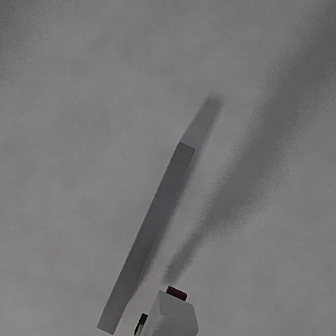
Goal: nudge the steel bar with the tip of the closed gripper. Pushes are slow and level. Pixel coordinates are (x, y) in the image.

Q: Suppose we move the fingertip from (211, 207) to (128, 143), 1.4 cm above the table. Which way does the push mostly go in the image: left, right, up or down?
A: left

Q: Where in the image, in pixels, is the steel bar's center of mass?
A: (147, 233)

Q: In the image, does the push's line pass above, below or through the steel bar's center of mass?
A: Above it

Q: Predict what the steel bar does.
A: It slides, and turns counterclockwise by about 30° (seen from above).
